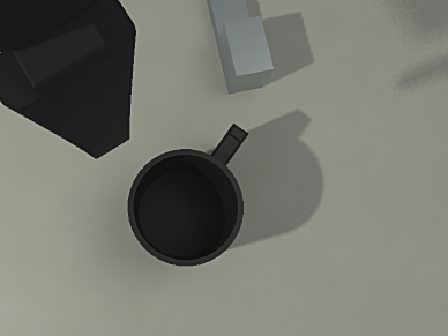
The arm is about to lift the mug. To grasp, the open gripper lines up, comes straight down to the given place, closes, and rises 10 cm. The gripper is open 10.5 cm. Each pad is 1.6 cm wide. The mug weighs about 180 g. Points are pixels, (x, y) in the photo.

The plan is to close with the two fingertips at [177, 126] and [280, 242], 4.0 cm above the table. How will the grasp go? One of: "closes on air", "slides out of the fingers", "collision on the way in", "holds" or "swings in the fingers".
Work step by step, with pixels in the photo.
Way in: clear.
The fingers overlap it by 4.6 cm from their tips.
Width at the pads: 3.3 cm
Once gripped, the pads press on it head-on.
Weight: about 180 g
Center of mass: [188, 203], 2.6 cm horizontally from the middle of where it's gripped
The pads can hold that.
Answer: holds
